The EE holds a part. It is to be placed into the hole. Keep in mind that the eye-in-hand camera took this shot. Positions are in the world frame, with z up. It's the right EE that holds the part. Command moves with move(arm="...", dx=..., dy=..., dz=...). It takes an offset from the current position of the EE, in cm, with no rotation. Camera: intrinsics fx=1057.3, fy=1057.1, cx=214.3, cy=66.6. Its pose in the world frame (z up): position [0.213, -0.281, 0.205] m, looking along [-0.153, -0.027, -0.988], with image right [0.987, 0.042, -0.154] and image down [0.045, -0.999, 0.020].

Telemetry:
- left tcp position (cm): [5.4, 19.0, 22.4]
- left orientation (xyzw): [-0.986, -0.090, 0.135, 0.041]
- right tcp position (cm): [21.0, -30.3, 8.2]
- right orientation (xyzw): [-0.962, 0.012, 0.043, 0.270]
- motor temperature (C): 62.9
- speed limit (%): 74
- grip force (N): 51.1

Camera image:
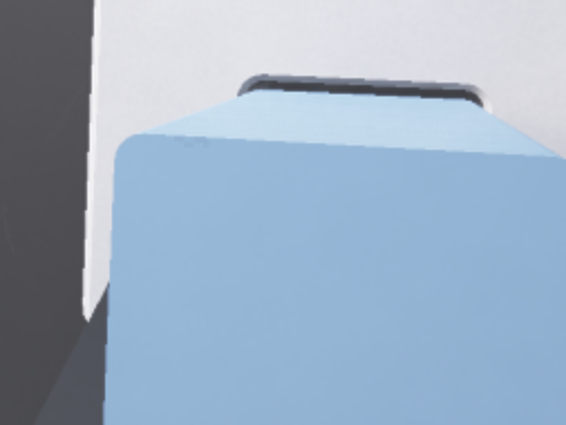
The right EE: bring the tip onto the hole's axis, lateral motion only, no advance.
move(arm="right", dx=0.0, dy=0.0, dz=0.0)
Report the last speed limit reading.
74%
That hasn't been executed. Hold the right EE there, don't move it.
move(arm="right", dx=0.0, dy=0.0, dz=0.0)
